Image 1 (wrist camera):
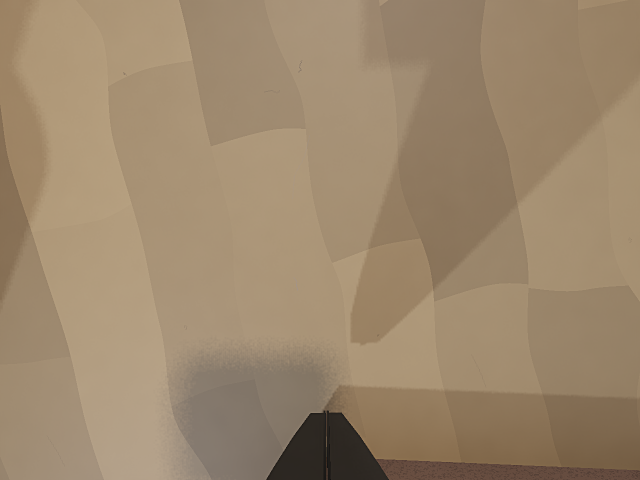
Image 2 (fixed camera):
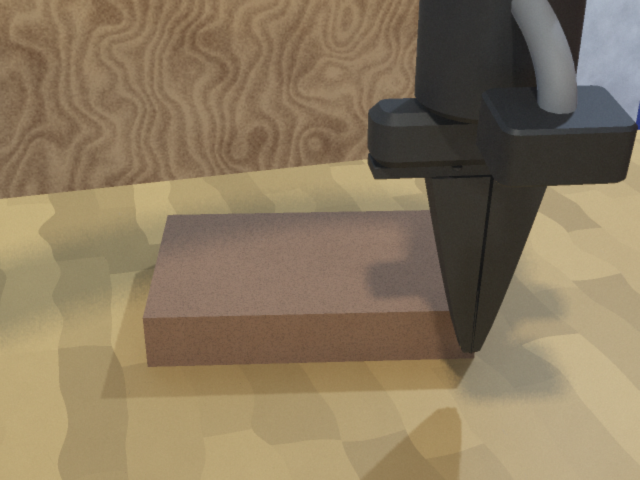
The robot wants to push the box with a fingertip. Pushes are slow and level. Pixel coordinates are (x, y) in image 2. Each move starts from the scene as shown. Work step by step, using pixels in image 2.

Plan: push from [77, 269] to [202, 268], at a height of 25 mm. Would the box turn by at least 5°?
Center of mass: [307, 280]
Looking along the push, its line passes 1 mm right of the center of mass.
That leaves almost no lever to turn it.
Answer: No

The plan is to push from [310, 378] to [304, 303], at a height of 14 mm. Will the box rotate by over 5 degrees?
Center of mass: [307, 280]
Looking along the push, its line passes 3 mm left of the center of mass.
That leaves almost no lever to turn it.
Answer: No

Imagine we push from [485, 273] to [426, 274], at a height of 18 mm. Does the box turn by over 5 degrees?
Center of mass: [307, 280]
The line of the push goes through the center of mass.
That leaves almost no lever to turn it.
Answer: No.

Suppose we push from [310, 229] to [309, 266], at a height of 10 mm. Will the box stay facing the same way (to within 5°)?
Center of mass: [307, 280]
Looking along the push, its line passes 1 mm left of the center of mass.
That leaves almost no lever to turn it.
Answer: Yes.

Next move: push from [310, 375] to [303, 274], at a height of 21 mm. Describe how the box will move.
Center of mass: [307, 280]
Looking along the push, its line passes 3 mm left of the center of mass.
That leaves almost no lever to turn it.
Answer: It slides along with almost no turn.

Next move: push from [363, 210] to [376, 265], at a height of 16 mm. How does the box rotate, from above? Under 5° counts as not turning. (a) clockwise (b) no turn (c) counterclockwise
Center of mass: [307, 280]
Looking along the push, its line passes 44 mm left of the center of mass.
Pushing on the left turns it clockwise.
Answer: a
